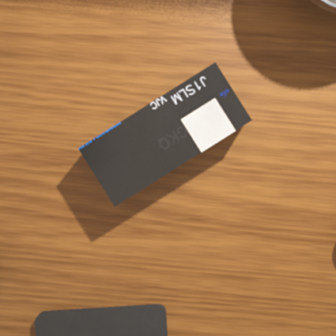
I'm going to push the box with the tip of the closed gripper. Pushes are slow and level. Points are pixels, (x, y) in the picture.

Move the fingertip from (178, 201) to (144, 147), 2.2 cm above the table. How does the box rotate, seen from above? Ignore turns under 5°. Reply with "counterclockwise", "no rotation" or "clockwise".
clockwise
